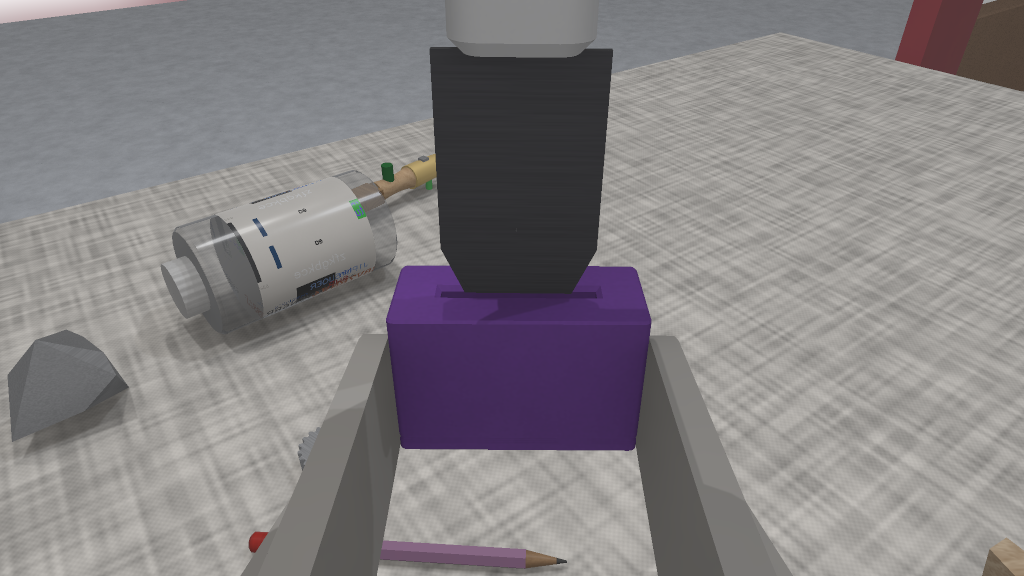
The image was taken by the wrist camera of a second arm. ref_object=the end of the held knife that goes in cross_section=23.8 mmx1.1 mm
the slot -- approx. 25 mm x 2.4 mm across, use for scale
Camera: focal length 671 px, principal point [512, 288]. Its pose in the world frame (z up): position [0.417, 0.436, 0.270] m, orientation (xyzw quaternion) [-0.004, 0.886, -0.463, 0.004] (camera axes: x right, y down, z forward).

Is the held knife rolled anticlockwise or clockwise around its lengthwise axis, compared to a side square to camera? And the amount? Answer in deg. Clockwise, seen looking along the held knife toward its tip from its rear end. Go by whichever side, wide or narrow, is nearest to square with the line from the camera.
0°
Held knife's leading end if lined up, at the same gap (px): [518, 290]
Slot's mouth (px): [518, 291]
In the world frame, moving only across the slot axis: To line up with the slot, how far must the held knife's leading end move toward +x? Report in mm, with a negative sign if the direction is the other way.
0
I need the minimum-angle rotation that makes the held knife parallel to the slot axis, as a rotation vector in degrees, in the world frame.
[0, 0, 0]
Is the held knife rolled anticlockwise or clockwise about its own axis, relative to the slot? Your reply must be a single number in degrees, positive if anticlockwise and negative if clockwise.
0
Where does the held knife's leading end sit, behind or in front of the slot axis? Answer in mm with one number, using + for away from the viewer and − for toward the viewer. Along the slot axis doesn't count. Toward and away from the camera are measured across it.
-1
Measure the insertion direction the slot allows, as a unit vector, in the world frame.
[0.00, 0.06, -1.00]
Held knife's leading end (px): [518, 292]
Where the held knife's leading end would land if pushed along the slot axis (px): [518, 293]
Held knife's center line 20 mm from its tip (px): [519, 173]
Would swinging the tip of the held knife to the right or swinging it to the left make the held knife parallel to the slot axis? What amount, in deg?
0°
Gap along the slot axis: 0 mm
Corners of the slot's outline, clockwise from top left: [441, 287], [596, 288], [597, 295], [439, 295]
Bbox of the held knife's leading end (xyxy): [465, 290, 570, 293]
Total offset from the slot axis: 1 mm
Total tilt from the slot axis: 0°
